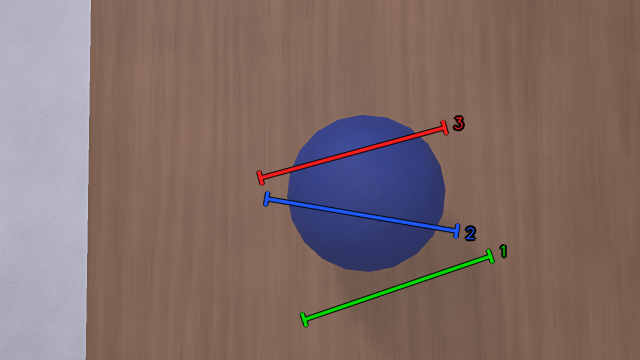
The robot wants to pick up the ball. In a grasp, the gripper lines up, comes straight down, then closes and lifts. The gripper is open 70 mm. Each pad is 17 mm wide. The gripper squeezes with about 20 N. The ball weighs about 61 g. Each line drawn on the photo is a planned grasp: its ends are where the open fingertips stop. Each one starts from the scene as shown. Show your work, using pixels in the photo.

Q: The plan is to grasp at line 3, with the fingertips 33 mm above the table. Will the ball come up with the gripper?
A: Open fingertips: (260, 178) and (444, 127)
Way in: clear.
The fingers overlap it by 24 mm from their tips.
Width at the pads: 54 mm
Once gripped, the pads press on it about 20° from head-on.
Weight: about 61 g
Center of mass: (365, 192), 15 mm horizontally from the middle of where it's gripped
The pads can hold that.
Answer: Yes

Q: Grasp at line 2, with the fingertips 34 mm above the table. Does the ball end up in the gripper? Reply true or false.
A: Open fingertips: (266, 198) and (456, 231)
Way in: clear.
The fingers overlap it by 24 mm from their tips.
Width at the pads: 55 mm
Once gripped, the pads press on it about 10° from head-on.
Weight: about 61 g
Center of mass: (365, 192), 8 mm horizontally from the middle of where it's gripped
The pads can hold that.
Answer: true
